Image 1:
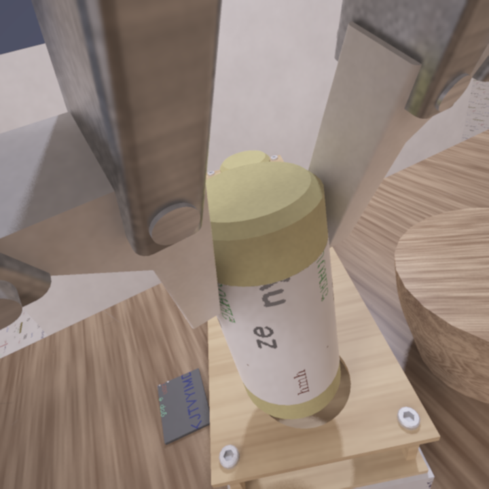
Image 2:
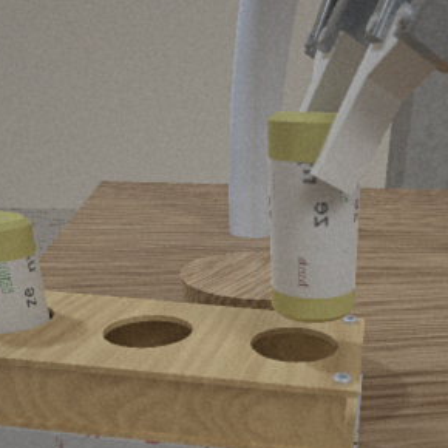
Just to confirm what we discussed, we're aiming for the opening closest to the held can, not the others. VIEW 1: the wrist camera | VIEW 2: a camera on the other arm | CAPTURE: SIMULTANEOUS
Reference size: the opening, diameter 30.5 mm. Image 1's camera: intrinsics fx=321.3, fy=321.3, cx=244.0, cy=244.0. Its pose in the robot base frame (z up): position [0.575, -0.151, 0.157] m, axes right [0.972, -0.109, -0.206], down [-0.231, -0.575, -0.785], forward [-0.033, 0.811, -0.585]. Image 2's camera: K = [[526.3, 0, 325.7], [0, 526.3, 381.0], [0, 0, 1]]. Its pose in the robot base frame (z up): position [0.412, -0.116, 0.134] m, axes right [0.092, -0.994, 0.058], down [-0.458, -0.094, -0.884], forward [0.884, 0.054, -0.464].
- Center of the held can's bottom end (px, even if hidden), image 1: [291, 374]
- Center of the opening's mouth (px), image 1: [301, 378]
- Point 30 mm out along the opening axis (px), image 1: [289, 317]
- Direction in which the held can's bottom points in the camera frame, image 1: [0.22, 0.80, 0.56]
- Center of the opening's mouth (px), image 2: [294, 343]
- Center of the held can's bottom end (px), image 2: [313, 310]
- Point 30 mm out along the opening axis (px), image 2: [297, 258]
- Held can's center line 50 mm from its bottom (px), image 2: [315, 145]
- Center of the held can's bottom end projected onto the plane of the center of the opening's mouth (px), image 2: [311, 348]
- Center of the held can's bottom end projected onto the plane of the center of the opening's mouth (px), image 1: [296, 399]

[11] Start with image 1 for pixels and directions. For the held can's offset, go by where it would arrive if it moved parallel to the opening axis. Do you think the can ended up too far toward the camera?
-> Yes

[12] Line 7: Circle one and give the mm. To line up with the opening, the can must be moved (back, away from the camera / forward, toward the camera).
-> Back, away from the camera, 6 mm

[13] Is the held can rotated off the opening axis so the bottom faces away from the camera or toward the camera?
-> Toward

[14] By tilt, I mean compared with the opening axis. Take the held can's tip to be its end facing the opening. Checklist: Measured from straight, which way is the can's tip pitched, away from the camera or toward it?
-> The tip is pitched 1.9° toward the camera.

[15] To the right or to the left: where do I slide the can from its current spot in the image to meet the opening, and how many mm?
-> To the right, 3 mm

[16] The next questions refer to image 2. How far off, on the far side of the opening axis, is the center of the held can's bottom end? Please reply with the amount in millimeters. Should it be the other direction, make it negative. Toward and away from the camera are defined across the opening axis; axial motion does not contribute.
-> -4

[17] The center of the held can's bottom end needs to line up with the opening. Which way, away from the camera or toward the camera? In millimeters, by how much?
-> Away, 4 mm

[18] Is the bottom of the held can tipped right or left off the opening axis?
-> Right
